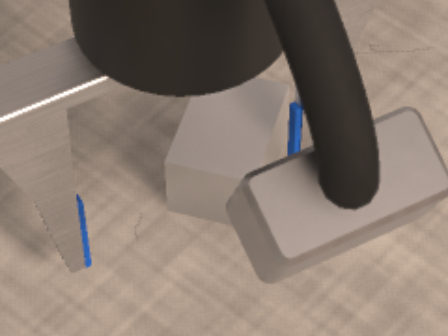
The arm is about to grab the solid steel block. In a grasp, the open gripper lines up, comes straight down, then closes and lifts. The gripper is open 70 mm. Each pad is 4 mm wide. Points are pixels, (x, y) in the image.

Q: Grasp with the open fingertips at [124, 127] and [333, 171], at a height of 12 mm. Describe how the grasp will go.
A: It's held firmly, and lifts cleanly.
